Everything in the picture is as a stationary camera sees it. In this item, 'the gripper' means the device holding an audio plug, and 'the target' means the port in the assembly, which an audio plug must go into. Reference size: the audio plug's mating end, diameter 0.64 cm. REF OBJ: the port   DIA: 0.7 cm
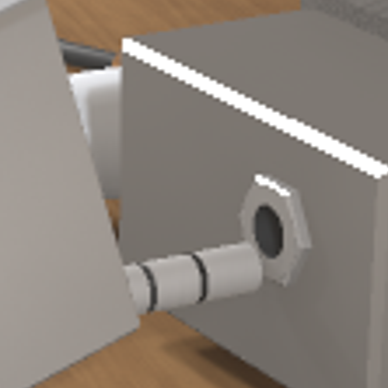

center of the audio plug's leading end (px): (254, 265)
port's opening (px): (268, 231)
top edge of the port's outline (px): (263, 204)
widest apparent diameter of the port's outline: 55 px
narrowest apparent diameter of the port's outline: 29 px
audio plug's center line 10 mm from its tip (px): (188, 279)
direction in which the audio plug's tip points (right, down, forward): [0.85, -0.22, 0.48]
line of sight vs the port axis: 58°

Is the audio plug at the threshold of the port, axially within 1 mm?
yes
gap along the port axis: 0 mm
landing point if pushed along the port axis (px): (255, 265)

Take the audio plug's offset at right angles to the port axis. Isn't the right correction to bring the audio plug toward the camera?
Yes

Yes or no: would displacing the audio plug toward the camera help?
Yes
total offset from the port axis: 6 mm
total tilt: 0°
